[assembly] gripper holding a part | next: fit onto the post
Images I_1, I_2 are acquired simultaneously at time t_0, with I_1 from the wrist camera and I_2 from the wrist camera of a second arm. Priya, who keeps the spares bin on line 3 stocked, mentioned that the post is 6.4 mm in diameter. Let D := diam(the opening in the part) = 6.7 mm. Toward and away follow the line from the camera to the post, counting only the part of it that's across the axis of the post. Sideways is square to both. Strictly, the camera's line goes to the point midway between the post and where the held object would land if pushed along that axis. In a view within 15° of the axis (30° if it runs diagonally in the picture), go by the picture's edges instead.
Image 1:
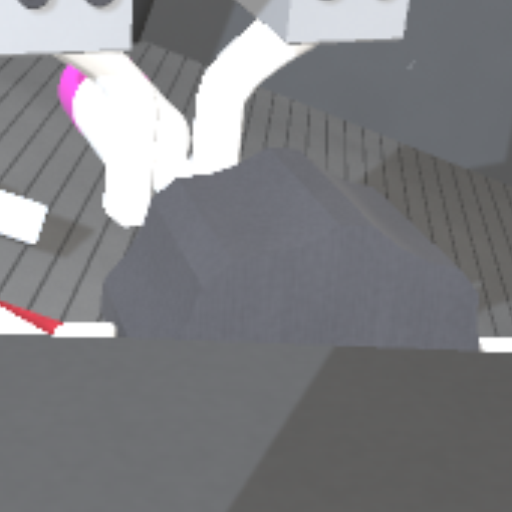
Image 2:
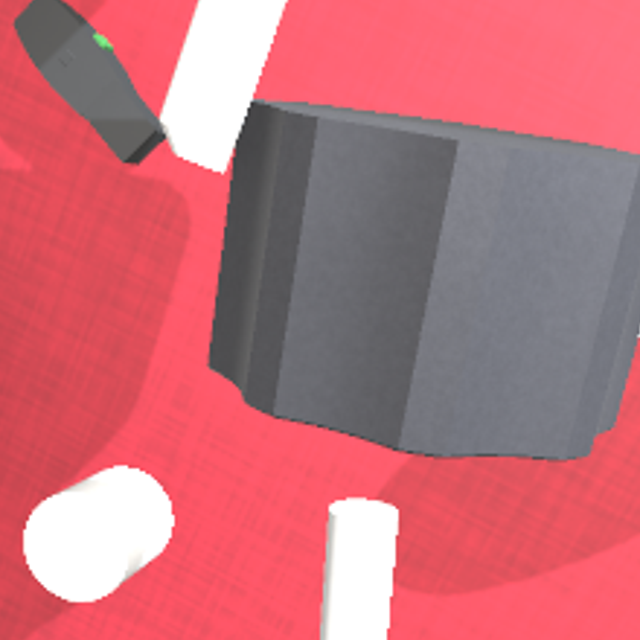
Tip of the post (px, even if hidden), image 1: (243, 261)
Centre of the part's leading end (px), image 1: (256, 296)
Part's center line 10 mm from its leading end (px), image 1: (284, 338)
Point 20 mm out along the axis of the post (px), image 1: (310, 342)
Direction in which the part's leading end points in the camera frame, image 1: [-0.23, -0.35, 0.91]
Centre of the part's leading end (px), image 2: (408, 394)
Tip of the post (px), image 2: (363, 510)
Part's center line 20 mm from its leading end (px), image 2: (454, 159)
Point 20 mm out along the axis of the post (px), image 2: (381, 292)
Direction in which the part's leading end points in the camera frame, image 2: [-0.13, 0.91, 0.39]
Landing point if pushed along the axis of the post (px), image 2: (396, 515)
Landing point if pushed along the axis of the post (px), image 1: (221, 253)
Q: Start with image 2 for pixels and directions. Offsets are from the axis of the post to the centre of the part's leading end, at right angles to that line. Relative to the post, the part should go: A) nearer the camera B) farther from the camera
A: B
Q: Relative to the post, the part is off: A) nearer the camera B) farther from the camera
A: A
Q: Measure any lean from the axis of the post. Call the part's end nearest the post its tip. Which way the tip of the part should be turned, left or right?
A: It should be turned to the right.
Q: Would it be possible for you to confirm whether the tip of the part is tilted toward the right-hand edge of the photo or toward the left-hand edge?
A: It is tilted toward the left-hand edge.
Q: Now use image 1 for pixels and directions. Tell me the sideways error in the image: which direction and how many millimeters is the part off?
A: Left, 1 mm
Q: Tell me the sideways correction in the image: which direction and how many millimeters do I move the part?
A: Right, 1 mm
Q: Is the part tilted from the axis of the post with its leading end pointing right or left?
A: Right
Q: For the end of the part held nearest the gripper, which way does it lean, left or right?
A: left
